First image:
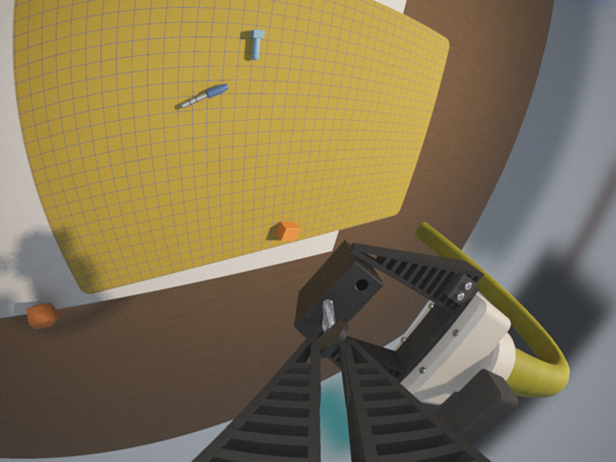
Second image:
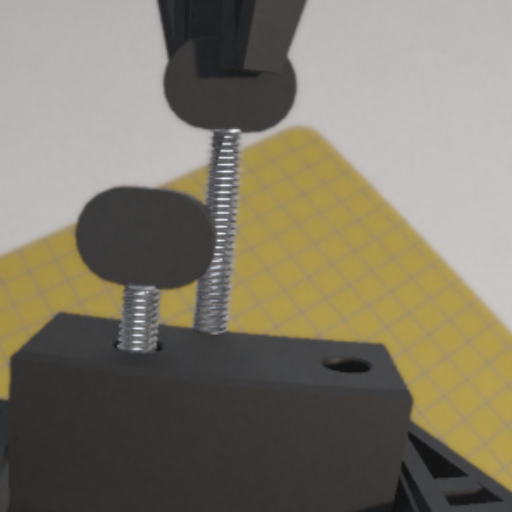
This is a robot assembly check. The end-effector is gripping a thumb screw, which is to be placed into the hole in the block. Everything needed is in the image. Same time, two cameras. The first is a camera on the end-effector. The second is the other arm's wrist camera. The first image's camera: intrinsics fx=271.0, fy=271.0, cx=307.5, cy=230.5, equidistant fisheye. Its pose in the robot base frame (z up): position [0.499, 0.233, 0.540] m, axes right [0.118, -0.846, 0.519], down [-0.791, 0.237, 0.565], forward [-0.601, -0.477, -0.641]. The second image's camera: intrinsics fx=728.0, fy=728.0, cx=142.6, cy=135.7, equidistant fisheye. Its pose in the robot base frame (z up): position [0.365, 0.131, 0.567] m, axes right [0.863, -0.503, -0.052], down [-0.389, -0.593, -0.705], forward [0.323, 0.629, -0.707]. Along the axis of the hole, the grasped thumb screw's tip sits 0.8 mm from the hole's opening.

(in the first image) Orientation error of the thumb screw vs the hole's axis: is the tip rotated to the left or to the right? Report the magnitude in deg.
0 deg

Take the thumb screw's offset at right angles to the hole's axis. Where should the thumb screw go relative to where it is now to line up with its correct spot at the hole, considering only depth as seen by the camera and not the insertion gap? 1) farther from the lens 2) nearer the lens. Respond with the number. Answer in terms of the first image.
2

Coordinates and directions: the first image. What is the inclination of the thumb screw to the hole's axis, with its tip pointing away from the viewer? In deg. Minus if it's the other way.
0

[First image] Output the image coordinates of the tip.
x=327, y=303

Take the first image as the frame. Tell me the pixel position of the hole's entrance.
x=362, y=285

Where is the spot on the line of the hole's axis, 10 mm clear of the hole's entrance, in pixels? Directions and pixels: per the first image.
x=365, y=293

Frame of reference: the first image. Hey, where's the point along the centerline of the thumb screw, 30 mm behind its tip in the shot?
x=330, y=336

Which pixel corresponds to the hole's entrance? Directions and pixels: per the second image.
x=346, y=364

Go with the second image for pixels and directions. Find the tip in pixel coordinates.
x=209, y=329

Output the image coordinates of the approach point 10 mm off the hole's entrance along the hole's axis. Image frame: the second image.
x=356, y=287

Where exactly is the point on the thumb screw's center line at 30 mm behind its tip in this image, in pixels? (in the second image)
x=228, y=105

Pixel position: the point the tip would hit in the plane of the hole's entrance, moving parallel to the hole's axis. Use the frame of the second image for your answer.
x=208, y=335

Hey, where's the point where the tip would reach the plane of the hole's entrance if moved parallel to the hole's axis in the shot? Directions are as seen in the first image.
x=327, y=302

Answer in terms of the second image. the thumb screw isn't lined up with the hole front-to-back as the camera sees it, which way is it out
back, away from the camera

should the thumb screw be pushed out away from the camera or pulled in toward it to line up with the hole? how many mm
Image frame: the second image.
pulled in toward the camera, 6.1 mm
